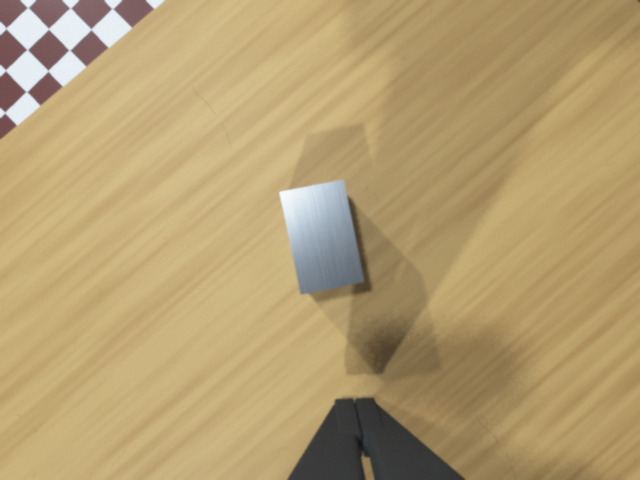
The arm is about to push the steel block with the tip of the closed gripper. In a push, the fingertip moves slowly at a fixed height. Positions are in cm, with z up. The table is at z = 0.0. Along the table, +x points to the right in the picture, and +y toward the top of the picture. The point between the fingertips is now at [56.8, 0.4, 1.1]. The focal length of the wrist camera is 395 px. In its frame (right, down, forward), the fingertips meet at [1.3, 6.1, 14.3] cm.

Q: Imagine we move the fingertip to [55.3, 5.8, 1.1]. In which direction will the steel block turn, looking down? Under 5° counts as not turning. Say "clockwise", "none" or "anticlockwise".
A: clockwise

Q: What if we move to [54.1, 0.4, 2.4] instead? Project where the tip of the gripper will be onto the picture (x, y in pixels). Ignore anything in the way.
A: [277, 425]

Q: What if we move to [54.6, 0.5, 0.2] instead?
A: [295, 397]
